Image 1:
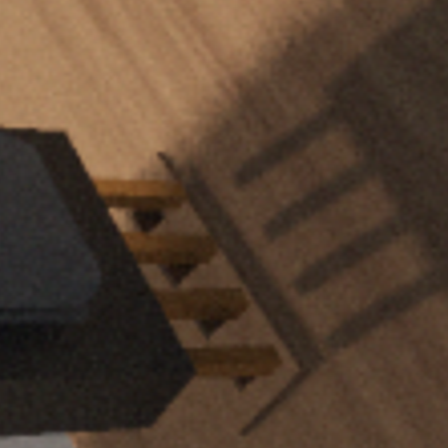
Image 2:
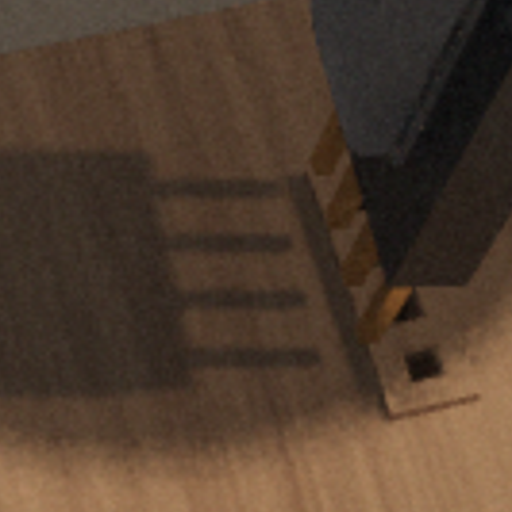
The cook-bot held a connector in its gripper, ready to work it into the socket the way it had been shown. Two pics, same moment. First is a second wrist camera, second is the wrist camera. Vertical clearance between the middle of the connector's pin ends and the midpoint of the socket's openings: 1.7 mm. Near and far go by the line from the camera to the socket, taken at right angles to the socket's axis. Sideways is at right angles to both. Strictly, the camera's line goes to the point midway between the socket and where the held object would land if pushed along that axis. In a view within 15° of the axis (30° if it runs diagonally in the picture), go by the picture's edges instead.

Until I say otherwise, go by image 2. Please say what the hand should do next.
Tilt the connector's back end 11.6° left and 5.7° toward the camera, pivoting on its tip. Twist it 4.1° counterclockwise, as seen from its back end. Shift the connector 4 mm right. Then slide it straight in.
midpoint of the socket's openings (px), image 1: (193, 288)
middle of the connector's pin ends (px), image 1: (224, 276)
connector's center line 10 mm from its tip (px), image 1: (117, 276)
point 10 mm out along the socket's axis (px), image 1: (105, 267)
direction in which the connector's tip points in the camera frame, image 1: [0.67, 0.00, 0.74]
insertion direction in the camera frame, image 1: [0.53, 0.15, 0.84]
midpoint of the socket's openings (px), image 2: (391, 277)
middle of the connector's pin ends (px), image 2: (343, 249)
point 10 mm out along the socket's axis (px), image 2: (407, 201)
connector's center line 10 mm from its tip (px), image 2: (386, 168)
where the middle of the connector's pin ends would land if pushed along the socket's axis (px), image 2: (341, 261)
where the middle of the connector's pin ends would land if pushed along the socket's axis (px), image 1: (238, 279)
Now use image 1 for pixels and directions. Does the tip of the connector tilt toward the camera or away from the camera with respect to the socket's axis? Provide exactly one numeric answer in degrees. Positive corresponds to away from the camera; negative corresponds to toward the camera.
-8.0
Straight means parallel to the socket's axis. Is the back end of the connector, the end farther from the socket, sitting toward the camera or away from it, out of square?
Away from it
